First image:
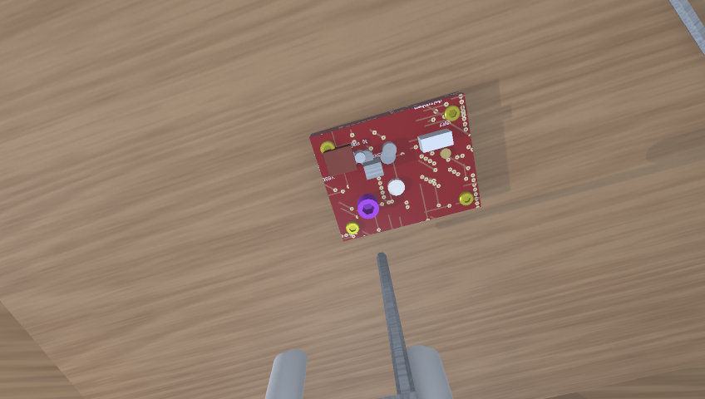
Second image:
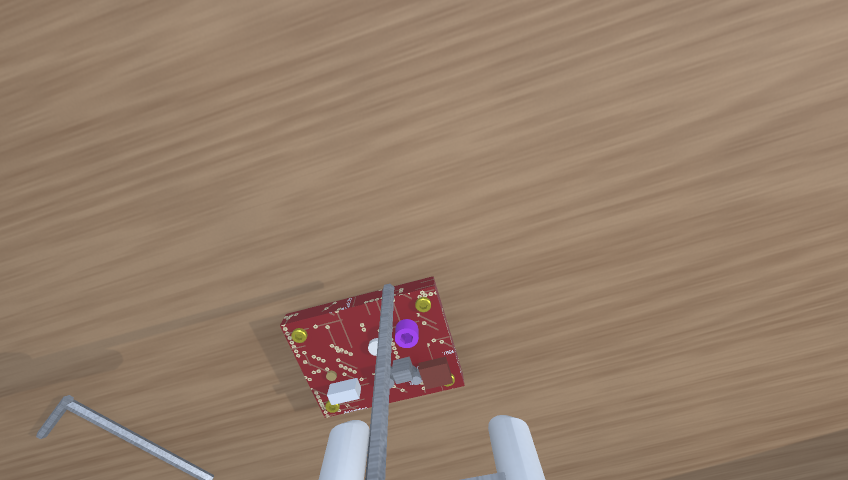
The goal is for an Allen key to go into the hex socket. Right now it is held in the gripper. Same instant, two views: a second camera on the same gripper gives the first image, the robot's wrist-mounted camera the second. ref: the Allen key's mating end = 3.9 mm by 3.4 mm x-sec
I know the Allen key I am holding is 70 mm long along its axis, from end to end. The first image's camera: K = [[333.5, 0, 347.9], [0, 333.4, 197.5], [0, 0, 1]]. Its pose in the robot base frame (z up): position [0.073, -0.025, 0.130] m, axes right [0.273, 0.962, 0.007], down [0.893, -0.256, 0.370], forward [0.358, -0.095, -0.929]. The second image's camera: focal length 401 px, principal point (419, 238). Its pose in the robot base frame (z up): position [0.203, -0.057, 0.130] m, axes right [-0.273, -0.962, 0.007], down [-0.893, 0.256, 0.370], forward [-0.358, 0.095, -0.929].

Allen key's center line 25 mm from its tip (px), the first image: (387, 290)

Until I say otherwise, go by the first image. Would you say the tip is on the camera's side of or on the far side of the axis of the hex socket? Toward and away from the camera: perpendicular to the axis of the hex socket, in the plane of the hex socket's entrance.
Far side

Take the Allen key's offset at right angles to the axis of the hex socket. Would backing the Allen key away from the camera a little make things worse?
Yes
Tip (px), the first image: (381, 256)
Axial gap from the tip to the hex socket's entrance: 0.8 mm
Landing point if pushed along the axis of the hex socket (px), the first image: (381, 255)

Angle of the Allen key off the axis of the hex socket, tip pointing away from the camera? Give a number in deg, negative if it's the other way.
+6

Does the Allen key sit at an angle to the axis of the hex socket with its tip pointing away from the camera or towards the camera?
Away
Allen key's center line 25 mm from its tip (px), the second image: (384, 340)
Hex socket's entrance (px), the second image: (406, 338)
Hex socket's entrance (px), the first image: (368, 209)
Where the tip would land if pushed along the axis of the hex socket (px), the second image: (388, 286)

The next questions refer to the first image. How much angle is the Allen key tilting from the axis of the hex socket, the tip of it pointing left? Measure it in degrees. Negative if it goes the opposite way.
0
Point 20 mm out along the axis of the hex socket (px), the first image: (372, 233)
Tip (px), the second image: (388, 287)

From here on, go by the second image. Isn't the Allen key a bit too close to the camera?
Yes

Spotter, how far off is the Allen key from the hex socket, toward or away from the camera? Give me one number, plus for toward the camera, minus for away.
+19.6 mm
